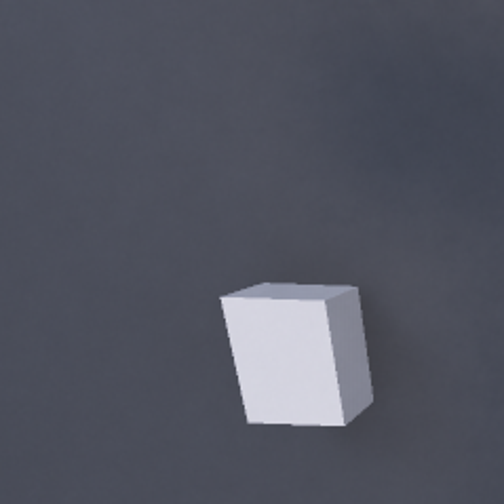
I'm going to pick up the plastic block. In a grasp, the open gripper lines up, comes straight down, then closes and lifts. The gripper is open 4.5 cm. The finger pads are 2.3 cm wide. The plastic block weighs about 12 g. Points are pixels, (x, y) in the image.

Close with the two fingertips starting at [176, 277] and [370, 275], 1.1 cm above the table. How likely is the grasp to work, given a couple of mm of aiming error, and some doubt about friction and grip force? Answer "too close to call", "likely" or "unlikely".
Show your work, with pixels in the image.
Way in: clear.
The fingers overlap it by 0.8 cm from their tips.
Width at the pads: 2.2 cm
Once gripped, the pads press on it head-on.
Weight: about 12 g
Center of mass: [303, 353], 1.2 cm horizontally from the middle of where it's gripped
The pads can hold that.
Answer: likely
